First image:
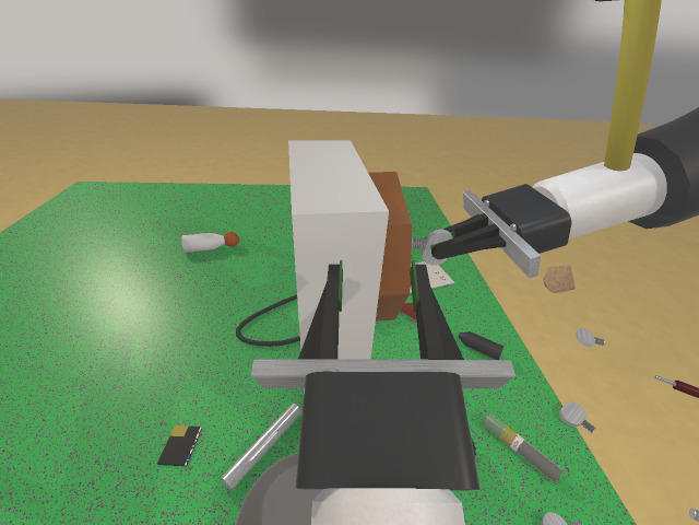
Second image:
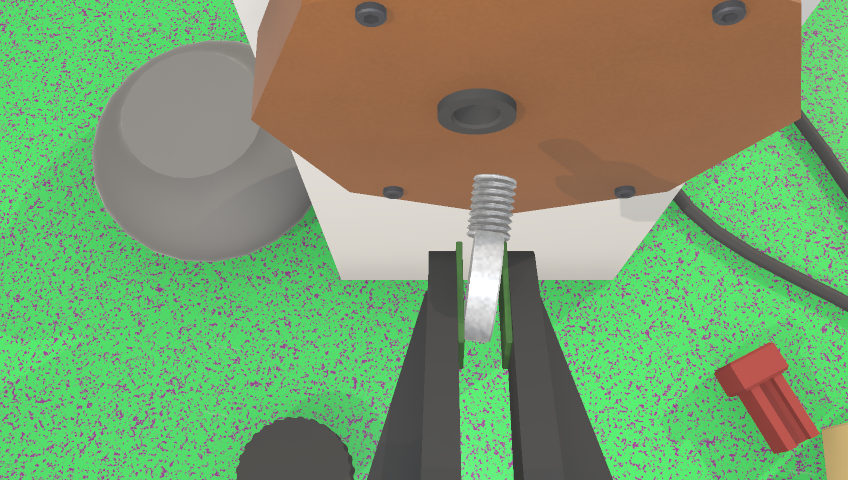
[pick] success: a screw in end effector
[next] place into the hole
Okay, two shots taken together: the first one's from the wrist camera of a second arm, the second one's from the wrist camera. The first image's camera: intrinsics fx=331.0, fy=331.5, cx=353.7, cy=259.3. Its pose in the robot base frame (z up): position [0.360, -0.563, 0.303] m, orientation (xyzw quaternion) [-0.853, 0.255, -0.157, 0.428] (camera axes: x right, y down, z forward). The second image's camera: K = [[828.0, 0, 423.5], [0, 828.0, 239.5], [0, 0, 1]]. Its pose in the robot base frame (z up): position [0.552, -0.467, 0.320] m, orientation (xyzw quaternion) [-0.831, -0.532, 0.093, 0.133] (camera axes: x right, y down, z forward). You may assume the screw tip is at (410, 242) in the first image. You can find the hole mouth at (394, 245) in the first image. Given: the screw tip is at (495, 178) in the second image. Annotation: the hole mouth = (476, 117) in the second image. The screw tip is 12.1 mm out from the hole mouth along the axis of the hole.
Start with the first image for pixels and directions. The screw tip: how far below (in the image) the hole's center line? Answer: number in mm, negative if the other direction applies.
-1.5
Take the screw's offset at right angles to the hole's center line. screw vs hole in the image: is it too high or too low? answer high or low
high
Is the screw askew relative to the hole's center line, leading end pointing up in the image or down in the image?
Up
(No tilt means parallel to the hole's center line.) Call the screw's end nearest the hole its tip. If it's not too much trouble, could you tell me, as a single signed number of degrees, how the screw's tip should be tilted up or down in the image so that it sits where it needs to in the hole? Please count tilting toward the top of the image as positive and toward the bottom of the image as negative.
-13°
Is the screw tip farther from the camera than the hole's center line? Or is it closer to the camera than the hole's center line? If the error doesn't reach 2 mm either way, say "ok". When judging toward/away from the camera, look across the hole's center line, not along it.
Farther
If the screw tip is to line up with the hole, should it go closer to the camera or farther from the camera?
Closer
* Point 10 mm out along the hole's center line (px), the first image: (408, 244)
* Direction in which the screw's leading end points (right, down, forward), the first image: [-0.97, -0.17, -0.16]
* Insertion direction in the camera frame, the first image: [-0.98, 0.06, -0.17]
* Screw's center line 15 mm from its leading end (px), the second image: (484, 261)
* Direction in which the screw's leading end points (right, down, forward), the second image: [0.13, -0.98, 0.14]
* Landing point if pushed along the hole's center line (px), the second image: (493, 117)
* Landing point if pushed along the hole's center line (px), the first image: (393, 243)
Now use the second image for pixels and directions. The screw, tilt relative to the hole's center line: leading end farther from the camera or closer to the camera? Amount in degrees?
10° closer
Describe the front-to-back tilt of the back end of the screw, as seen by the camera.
Leaning away from the camera
